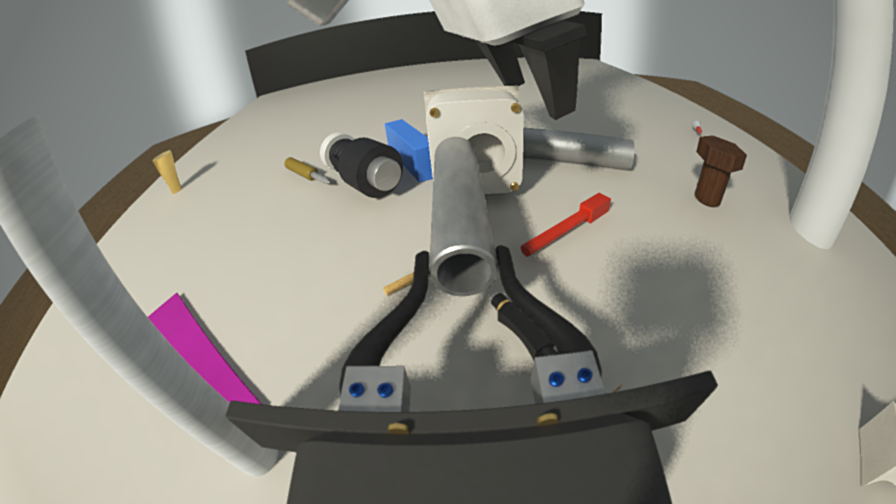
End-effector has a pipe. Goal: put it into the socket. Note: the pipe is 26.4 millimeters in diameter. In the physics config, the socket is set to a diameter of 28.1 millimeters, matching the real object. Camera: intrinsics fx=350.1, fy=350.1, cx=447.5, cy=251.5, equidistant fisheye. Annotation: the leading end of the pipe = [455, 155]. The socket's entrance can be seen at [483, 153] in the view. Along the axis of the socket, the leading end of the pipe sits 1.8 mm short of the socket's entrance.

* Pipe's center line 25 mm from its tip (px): [456, 173]
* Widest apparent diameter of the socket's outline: 44 px
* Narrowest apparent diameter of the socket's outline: 39 px
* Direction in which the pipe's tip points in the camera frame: [-0.01, -0.64, 0.77]
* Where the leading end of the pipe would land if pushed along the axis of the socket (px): [455, 154]

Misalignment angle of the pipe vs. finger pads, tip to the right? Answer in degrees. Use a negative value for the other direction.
0

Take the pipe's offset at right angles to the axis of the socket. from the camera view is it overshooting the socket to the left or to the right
to the left

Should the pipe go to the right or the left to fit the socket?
It should go to the right.
